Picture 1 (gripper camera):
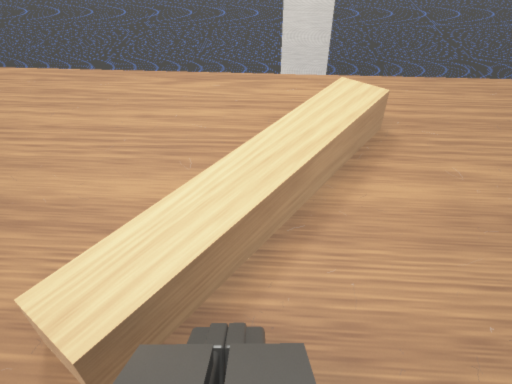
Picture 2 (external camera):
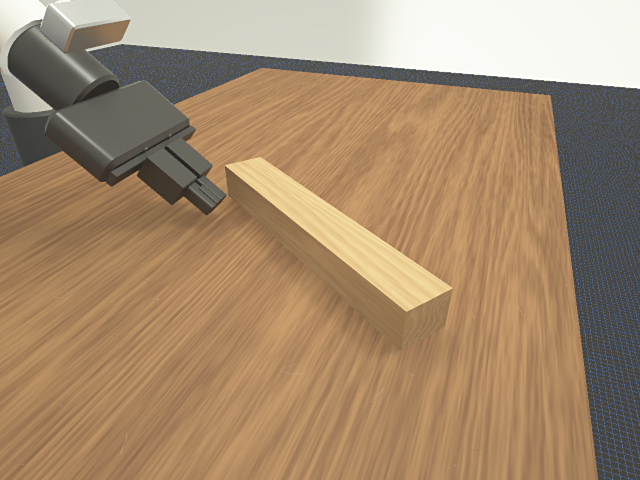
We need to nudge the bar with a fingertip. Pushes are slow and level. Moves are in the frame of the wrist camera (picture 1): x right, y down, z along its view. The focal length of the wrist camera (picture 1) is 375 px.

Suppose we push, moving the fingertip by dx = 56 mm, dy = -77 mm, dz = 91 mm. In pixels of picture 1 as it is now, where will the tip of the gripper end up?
[329, 159]

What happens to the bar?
It slides along with almost no turn.

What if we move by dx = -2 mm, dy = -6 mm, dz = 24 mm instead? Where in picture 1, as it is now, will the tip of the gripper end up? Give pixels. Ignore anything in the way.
[228, 306]

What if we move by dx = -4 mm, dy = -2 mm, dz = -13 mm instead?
[213, 352]
